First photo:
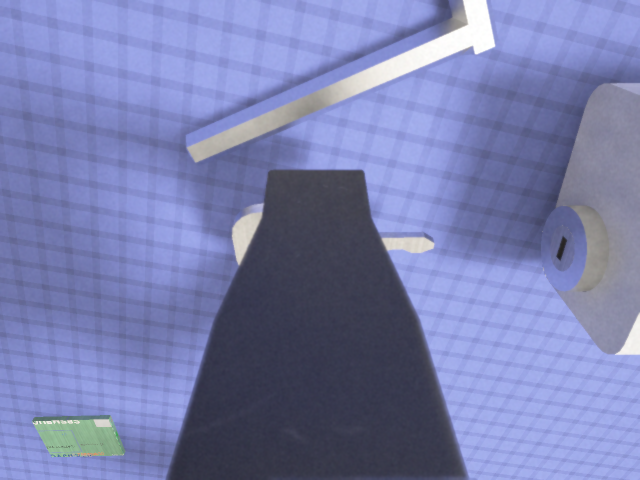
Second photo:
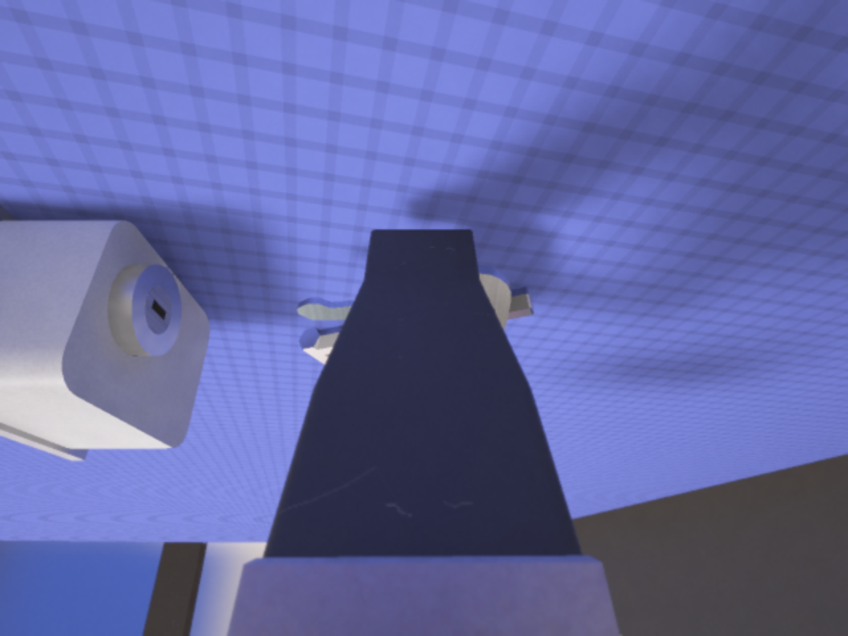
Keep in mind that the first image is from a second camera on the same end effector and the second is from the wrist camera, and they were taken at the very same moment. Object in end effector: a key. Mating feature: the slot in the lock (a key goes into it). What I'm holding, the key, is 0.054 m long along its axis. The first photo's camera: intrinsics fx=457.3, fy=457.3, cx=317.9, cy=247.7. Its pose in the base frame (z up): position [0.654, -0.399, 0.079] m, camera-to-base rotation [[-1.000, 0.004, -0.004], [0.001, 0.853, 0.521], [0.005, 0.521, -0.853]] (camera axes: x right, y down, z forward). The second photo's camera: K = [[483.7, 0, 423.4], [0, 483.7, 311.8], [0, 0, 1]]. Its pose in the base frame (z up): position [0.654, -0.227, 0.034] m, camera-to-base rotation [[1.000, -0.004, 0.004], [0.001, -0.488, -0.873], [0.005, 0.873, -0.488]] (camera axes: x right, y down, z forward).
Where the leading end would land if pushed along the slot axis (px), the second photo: [162, 308]
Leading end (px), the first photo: [433, 243]
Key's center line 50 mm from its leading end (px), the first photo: [249, 244]
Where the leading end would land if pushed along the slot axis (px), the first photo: [561, 242]

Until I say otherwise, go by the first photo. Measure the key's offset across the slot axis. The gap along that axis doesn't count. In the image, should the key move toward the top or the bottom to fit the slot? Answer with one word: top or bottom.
bottom

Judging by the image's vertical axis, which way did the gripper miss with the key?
Up
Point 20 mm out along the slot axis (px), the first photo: [488, 248]
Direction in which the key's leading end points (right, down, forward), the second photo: [-1.00, 0.00, 0.00]
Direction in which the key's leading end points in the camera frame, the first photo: [1.00, -0.01, 0.01]
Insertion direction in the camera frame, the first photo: [1.00, 0.00, 0.00]

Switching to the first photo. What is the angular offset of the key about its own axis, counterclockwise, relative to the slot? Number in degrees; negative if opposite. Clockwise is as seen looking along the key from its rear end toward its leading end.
-15

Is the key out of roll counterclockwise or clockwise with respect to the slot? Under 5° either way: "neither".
Clockwise
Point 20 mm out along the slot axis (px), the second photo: [237, 309]
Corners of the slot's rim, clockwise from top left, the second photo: [153, 298], [166, 312], [163, 320], [151, 307]
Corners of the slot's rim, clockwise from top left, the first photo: [563, 235], [567, 240], [560, 261], [556, 256]
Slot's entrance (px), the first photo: [561, 248]
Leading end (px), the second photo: [298, 308]
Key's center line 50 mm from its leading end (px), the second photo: [492, 307]
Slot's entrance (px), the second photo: [158, 310]
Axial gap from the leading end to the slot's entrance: 35.0 mm

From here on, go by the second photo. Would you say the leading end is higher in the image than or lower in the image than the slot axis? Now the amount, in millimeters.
Higher, 0.3 mm
